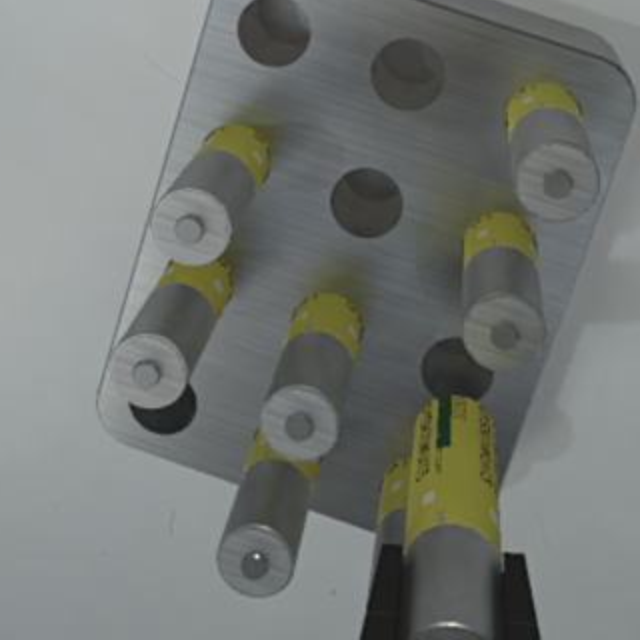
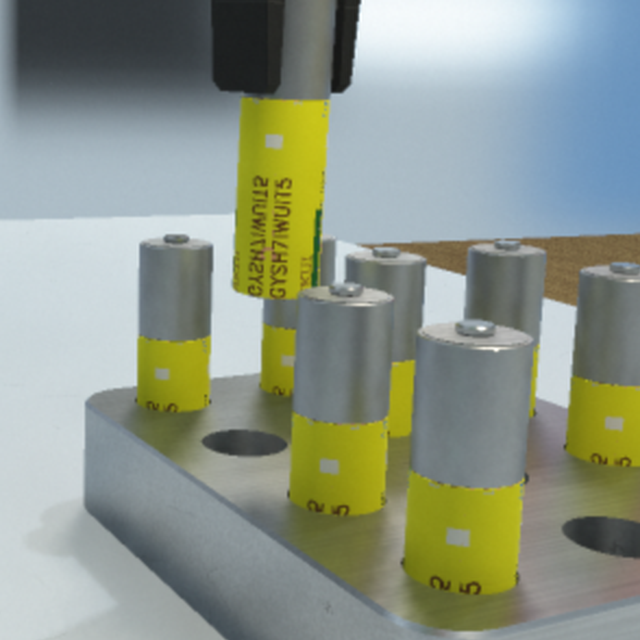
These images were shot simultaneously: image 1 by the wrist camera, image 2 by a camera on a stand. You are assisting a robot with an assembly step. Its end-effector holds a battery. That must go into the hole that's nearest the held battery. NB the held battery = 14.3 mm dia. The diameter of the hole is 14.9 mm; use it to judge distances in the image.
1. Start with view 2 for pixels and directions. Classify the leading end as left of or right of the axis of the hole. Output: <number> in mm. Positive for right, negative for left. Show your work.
Leading end at (274, 291), hole at (244, 442)
Gap along the axis ≈ 27.9 mm
Pushed straight in, it lands at (269, 451)
Its miss has a component of 25.0 px right
Scale that way ≈ 5.82 px/mm
Offset = 25.0 / 5.82 = 4.3 mm
=> +4.3
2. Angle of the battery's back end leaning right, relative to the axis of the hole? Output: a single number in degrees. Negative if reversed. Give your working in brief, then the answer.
Leading end at (274, 291)
30 mm back along its center line: (284, 110)
If it were straight, that would be at (281, 110)
The difference has a component of 3.3 px right
At about 6.22 px/mm, that's 3.3 / 6.22 = 0.5 mm
Its back end leans asin(0.5 / 30) = 1° that way, so its leading end points left
=> +1
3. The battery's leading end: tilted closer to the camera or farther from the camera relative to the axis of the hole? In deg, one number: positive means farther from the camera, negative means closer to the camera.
+2
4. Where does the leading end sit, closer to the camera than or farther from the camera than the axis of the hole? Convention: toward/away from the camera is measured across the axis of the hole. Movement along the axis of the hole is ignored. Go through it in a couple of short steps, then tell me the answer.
View 2: leading end at (274, 291), hole at (244, 442)
View 1: leading end at (455, 432), hole at (457, 371)
Let g be the gap along the axis, d the offset away from view 2's camera, and s the offset to the right in view 2
s ≈ 4.3 mm
In view 2 it looks 25.3 mm out along the axis: 0.95 g + 0.31 d = 25.3
In view 1 it looks 0.0 mm across the axis (right is positive): -0.73 d - 0.68 s = 0.0
Solving: g = 27.9 mm, d = -4.0 mm
=> Closer
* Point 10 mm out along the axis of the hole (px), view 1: (456, 401)
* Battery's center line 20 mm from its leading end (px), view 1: (453, 512)
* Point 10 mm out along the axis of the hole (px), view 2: (246, 387)
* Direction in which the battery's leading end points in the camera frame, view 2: [-0.03, 0.98, 0.20]
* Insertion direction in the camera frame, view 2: [-0.01, 0.99, 0.17]
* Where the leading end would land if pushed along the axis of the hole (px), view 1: (457, 344)
